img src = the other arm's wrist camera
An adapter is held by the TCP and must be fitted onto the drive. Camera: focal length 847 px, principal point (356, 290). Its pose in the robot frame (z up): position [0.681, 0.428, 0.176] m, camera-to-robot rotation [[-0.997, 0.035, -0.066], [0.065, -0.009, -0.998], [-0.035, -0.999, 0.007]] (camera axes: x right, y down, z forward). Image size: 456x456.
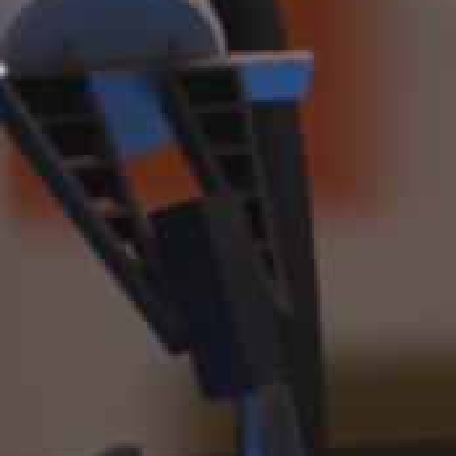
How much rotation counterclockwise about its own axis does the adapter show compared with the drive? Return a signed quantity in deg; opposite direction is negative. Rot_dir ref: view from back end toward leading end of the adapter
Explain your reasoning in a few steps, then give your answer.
Across its leading end, its midline runs from (210, 402) to (277, 371)
Matched to the drive, that would run from (202, 401) to (286, 371)
So it's rolled about 21° counterclockwise
Answer: 21
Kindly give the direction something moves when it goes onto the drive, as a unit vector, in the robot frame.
[-0.19, -0.08, -0.98]
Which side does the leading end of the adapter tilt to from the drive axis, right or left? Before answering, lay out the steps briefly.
Leading end at (245, 386)
30 mm back along its center line: (213, 276)
If it were straight, that would be at (219, 274)
The difference has a component of 6.1 px left
At about 3.91 px/mm, that's 6.1 / 3.91 = 1.6 mm
Its back end leans asin(1.6 / 30) = 3° that way, so its leading end points right
Answer: Right
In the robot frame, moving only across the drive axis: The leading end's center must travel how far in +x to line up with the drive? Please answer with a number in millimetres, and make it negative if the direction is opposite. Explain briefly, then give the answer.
Move right ≈ 3.1 mm, along [-0.98, -0.08, 0.19]
Move away from the camera ≈ 12.8 mm, along [0.09, -0.99, 0.07]
x: 3.1 × -0.98 + 12.8 × 0.09 = -1.9 mm
Answer: -1.9
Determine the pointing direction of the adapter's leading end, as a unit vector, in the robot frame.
[-0.24, -0.09, -0.97]
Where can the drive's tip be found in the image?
(258, 389)
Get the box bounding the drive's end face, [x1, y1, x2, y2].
[229, 381, 287, 397]
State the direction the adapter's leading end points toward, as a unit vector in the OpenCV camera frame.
[0.26, 0.96, 0.10]
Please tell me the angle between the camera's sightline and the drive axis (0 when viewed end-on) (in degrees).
80
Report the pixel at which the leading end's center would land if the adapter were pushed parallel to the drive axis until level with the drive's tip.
(249, 400)
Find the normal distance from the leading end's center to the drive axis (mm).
13.2
